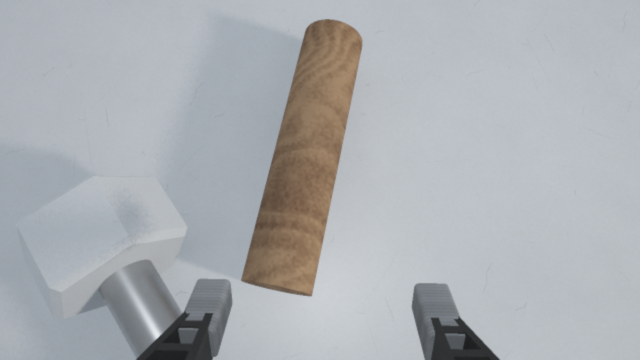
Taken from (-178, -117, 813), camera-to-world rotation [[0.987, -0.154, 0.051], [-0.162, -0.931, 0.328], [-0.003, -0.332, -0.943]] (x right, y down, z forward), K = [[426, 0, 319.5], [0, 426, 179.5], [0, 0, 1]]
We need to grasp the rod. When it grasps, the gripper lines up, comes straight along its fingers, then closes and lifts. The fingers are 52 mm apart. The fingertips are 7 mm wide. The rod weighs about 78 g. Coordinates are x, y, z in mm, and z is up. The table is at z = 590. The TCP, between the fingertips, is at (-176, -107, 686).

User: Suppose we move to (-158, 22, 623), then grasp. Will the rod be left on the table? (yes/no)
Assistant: yes

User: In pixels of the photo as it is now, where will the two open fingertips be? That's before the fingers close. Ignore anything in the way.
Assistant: (266, 48) and (365, 49)

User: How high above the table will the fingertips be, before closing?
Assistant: 33 mm
